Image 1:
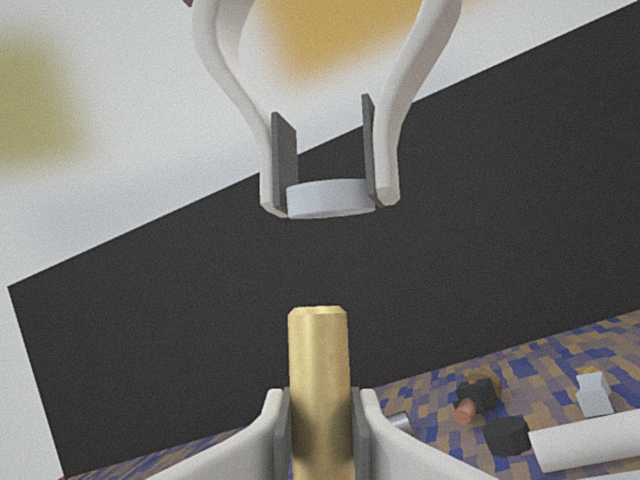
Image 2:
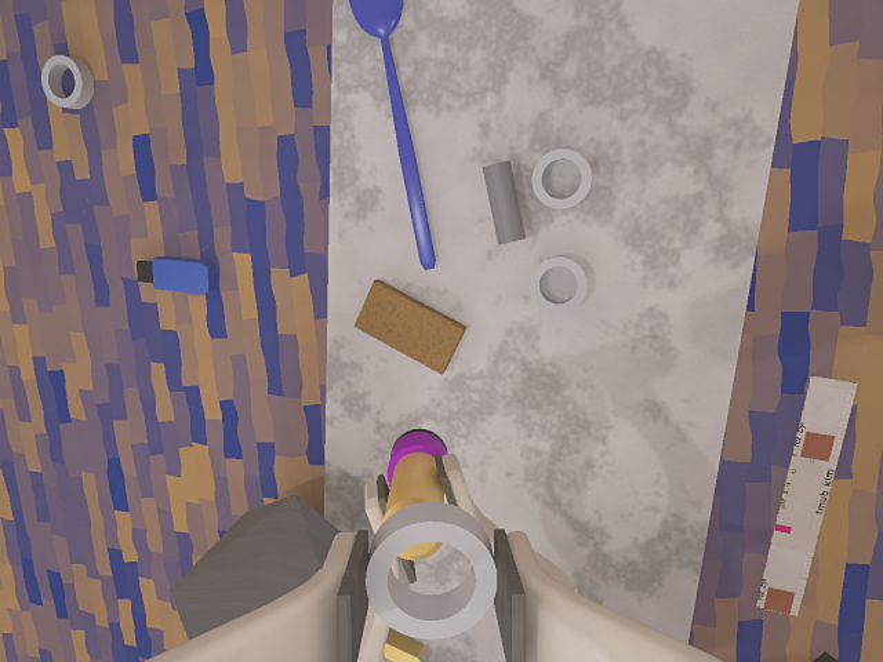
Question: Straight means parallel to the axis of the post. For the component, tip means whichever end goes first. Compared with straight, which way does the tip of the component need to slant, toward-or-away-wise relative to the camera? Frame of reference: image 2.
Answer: Away from the camera
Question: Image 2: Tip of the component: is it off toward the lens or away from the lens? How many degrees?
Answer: Toward the lens, 9°
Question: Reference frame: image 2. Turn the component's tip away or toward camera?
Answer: away
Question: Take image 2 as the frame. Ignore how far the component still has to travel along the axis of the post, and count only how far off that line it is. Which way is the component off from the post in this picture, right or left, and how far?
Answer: Right, 4.3 mm
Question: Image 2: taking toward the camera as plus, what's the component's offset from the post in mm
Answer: +5.0 mm
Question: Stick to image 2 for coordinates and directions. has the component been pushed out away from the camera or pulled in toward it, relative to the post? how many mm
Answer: pulled in toward the camera, 5.0 mm
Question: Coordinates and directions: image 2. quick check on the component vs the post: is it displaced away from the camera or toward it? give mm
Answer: toward the camera, 5.0 mm
